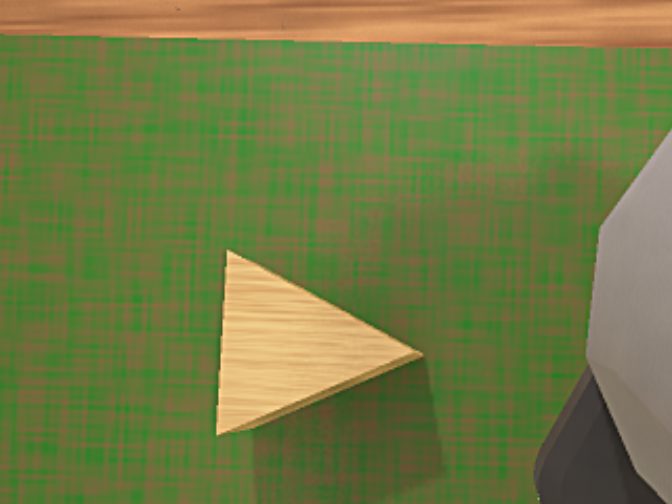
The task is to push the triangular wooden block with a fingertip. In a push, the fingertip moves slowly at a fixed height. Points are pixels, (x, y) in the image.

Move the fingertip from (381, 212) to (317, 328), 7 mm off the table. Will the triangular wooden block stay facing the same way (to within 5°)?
Yes
